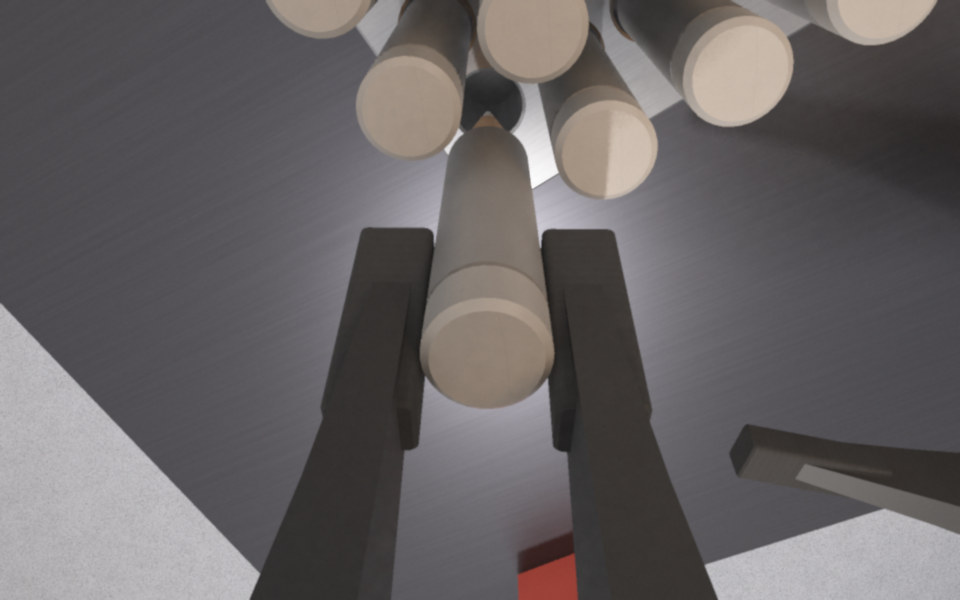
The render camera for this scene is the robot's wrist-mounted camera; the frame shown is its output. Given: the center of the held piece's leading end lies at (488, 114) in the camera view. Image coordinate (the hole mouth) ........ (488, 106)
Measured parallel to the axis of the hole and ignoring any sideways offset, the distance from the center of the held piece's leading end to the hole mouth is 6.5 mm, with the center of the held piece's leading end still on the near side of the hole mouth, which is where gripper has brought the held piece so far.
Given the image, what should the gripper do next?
It's lined up and straight, so guide it straight in.
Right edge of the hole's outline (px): (522, 106)
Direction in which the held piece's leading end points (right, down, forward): [0.01, -0.50, 0.86]
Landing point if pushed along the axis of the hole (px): (488, 106)
